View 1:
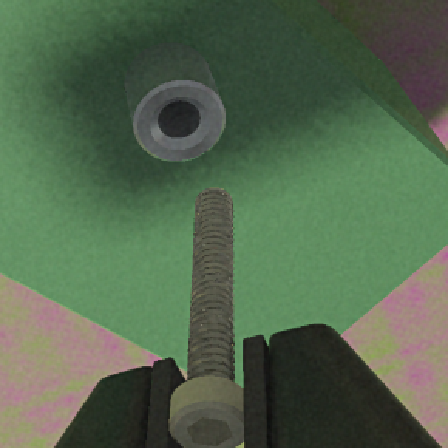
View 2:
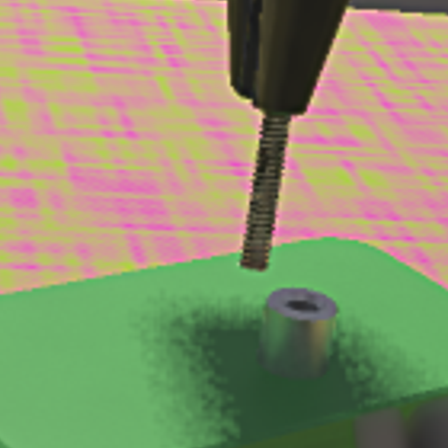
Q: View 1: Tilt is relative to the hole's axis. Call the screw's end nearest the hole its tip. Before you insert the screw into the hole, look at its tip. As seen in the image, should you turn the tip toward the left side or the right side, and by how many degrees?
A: The left side, 11 degrees
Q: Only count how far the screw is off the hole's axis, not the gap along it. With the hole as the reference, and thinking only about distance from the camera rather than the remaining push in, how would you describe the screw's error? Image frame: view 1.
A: Further from the camera than the target
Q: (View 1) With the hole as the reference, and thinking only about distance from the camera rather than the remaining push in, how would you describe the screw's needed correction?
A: Closer to the camera
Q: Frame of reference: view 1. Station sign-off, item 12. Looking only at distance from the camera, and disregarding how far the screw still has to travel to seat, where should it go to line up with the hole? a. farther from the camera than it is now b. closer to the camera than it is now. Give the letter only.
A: b
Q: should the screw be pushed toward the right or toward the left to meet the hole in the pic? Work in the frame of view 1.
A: toward the left
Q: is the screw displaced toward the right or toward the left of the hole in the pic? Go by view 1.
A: toward the right
